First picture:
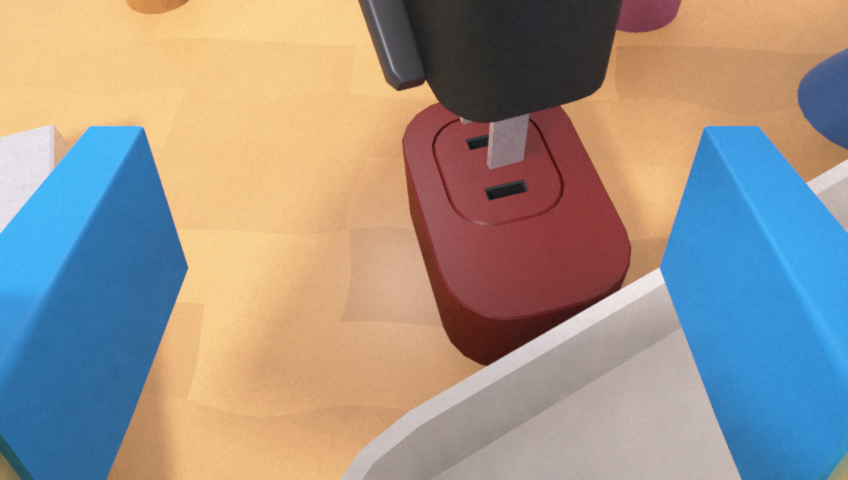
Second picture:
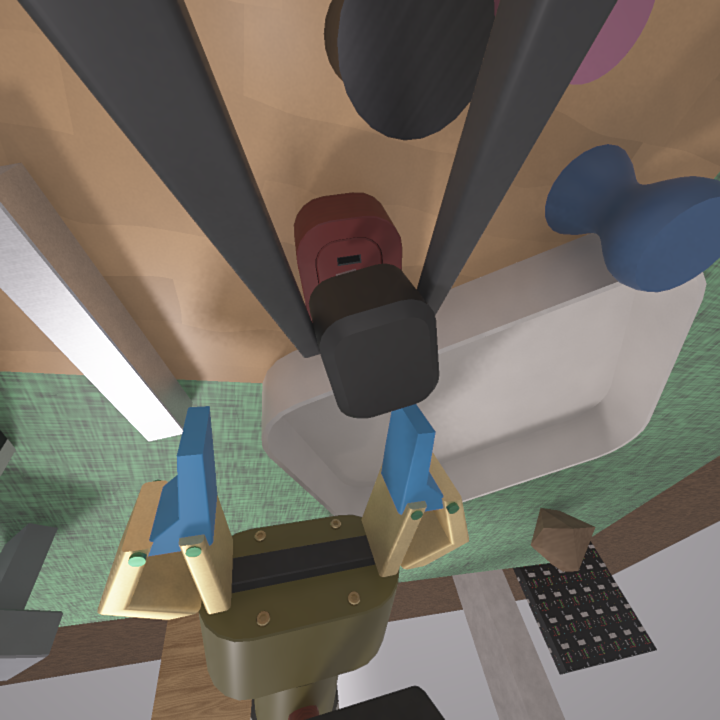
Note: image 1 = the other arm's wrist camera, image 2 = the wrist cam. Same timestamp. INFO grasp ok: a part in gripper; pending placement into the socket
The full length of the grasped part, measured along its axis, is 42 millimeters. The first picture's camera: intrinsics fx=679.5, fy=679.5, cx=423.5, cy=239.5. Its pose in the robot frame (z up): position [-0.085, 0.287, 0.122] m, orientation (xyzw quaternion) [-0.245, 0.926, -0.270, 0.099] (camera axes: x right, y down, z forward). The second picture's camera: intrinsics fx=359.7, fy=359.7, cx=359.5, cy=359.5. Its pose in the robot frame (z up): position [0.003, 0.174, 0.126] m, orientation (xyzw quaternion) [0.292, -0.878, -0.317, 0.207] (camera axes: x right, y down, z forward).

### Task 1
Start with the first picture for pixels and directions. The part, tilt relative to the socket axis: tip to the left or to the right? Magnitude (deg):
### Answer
left, 1°

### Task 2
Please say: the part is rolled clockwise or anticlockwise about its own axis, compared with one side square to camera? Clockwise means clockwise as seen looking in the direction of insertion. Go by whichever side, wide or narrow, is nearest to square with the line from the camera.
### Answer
anticlockwise

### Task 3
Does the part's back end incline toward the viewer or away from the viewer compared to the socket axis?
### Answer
away

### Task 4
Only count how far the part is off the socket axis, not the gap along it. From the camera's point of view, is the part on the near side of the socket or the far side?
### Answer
The near side.

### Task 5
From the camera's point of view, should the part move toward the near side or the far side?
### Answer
Toward the far side.

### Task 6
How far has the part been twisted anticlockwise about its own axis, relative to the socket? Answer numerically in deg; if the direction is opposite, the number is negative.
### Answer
6

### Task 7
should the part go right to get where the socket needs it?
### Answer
yes

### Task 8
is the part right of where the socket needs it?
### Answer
no
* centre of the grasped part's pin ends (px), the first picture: x=490, y=140
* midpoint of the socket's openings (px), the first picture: x=496, y=164
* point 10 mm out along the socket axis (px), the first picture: x=498, y=128
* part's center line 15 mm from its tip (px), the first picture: x=495, y=72
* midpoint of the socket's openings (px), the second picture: x=350, y=277
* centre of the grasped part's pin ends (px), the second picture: x=350, y=291
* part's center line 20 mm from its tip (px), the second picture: x=365, y=323
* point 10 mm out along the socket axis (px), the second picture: x=355, y=293
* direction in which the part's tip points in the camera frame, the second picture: [-0.23, -0.60, 0.77]
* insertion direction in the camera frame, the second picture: [-0.18, -0.68, 0.71]
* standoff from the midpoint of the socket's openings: 7.6 mm
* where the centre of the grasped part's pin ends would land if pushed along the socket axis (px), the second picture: x=346, y=278
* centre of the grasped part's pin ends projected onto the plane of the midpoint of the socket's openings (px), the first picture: x=489, y=167

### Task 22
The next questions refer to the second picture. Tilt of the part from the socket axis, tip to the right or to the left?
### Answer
left

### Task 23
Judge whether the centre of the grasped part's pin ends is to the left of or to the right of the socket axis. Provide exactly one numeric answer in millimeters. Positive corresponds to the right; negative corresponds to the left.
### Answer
-1.5

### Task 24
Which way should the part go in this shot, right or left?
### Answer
It should go right.

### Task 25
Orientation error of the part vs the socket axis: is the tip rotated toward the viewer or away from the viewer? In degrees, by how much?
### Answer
away, 5°

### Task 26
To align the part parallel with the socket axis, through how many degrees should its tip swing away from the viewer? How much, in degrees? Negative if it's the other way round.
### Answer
-5
